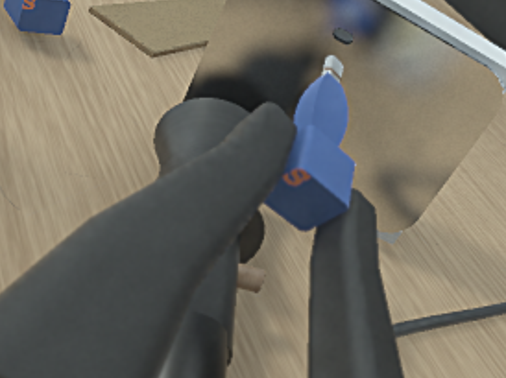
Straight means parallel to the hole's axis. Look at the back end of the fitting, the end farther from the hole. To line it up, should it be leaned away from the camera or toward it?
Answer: Toward it
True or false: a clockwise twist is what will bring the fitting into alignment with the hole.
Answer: False
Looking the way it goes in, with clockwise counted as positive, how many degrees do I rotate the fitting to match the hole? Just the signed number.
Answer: -21
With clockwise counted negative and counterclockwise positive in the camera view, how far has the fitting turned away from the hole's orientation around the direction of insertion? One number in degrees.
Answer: -21°
